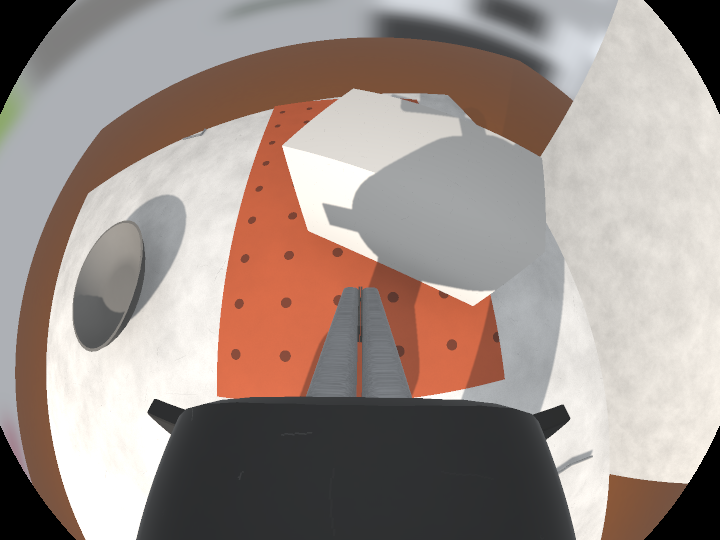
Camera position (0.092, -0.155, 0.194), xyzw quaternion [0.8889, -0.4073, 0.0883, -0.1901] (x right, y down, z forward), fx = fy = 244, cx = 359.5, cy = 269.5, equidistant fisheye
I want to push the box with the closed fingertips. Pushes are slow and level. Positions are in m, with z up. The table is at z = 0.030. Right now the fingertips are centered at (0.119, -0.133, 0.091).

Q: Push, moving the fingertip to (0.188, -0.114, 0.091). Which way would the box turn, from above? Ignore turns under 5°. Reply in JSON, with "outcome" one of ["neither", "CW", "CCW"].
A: {"outcome": "neither"}

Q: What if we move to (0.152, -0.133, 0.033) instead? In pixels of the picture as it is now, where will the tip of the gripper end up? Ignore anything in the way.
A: (391, 285)

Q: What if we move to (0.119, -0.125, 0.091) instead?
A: (347, 282)

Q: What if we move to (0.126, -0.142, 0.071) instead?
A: (381, 307)

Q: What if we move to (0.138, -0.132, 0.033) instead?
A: (376, 299)

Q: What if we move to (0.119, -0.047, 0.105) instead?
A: (242, 185)

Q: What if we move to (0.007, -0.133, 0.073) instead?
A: (222, 450)

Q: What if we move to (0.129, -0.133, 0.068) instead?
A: (372, 294)

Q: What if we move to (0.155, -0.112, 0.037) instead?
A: (370, 262)
